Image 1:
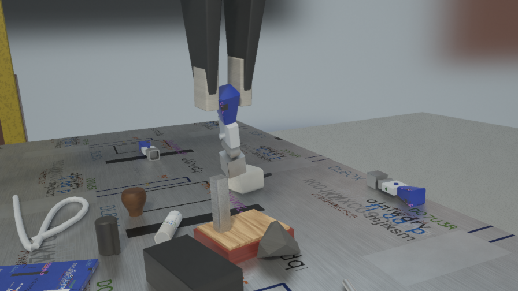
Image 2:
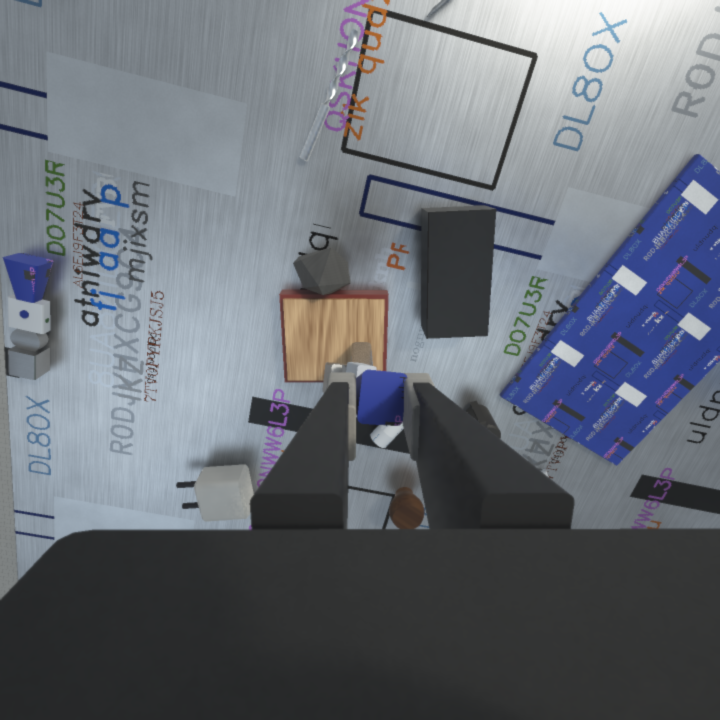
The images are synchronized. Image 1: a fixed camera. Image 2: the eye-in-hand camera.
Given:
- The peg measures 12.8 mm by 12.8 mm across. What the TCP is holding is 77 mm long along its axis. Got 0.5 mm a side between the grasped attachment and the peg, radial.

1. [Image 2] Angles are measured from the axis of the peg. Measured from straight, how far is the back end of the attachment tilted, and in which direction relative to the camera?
20°, toward the camera
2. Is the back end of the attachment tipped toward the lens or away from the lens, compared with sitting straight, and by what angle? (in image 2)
Toward the lens, 20°
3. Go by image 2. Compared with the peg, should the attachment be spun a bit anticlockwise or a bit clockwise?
anticlockwise
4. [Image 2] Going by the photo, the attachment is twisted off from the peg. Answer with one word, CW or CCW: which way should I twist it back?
CCW
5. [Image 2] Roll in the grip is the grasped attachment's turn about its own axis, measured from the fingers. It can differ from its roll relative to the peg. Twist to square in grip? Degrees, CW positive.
-6°
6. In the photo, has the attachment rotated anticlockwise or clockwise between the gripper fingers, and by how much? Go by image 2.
It has rotated 6° clockwise between the fingers.
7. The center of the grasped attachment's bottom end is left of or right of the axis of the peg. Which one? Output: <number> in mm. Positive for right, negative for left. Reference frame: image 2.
-12.7
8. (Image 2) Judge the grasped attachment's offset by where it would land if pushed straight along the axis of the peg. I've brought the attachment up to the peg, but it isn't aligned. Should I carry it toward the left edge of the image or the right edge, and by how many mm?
The right edge, 12.7 mm
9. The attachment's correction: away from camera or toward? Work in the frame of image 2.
Away from the camera.
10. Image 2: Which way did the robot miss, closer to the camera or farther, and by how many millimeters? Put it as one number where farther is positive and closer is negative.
-4.5 mm
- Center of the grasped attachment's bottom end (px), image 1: [233, 170]
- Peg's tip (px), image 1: [218, 177]
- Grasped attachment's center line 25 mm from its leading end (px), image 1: [231, 147]
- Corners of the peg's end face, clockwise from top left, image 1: [208, 177], [221, 174], [229, 177], [216, 180]
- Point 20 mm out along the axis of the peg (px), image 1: [217, 154]
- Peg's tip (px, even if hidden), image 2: [362, 383]
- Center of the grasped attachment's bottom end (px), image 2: [339, 379]
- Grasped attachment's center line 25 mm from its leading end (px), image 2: [350, 383]
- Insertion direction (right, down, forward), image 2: [-0.01, -0.38, 0.92]
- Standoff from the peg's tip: 4.5 mm
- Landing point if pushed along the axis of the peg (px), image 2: [339, 375]
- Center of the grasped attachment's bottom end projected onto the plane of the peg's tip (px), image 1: [234, 175]
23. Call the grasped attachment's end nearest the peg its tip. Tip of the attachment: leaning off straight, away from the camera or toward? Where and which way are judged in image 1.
Away
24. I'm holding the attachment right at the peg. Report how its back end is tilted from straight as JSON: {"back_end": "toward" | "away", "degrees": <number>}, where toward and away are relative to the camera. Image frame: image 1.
{"back_end": "toward", "degrees": 24}
